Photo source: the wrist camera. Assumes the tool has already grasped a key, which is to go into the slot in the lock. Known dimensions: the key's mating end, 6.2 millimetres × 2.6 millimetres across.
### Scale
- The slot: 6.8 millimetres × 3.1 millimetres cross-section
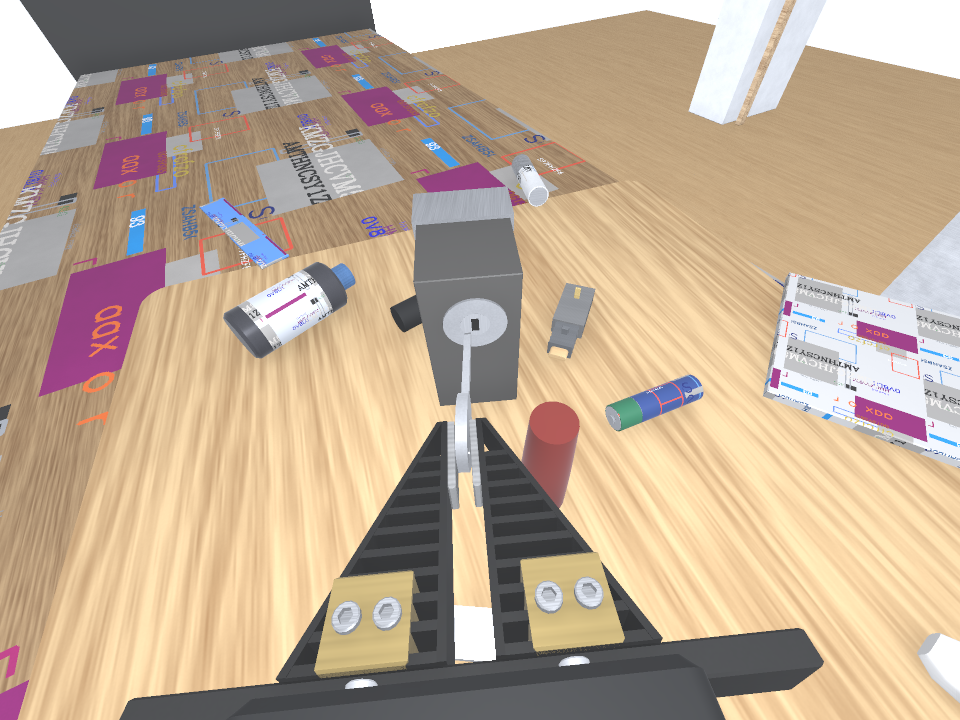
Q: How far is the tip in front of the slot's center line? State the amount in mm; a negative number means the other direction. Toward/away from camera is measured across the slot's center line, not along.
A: -0.3
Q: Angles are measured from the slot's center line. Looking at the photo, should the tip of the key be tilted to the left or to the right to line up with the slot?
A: To the left.
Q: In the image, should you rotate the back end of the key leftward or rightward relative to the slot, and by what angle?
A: Rightward, 5°
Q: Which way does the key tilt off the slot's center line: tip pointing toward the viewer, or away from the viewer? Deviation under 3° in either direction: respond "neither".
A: neither
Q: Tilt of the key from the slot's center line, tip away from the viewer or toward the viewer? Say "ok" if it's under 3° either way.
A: ok
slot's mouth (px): (475, 324)
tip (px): (468, 334)
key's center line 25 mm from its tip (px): (466, 384)
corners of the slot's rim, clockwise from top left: (471, 319), (478, 318), (479, 330), (471, 330)
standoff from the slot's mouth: 4.8 mm
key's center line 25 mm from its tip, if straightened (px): (472, 384)
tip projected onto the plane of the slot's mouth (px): (467, 325)
